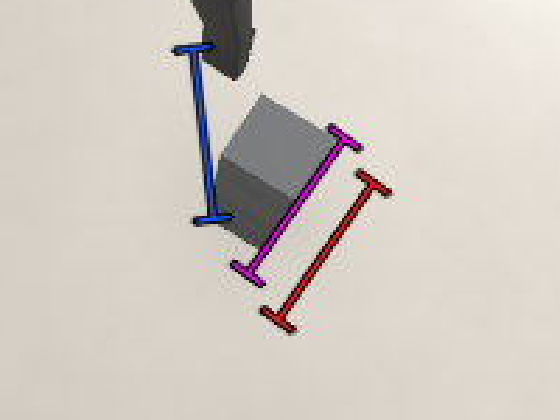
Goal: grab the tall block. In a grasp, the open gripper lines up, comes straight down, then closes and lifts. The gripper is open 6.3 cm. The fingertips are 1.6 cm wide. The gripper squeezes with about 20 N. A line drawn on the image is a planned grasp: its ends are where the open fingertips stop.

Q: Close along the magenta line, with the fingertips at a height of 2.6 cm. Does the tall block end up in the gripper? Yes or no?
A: Yes
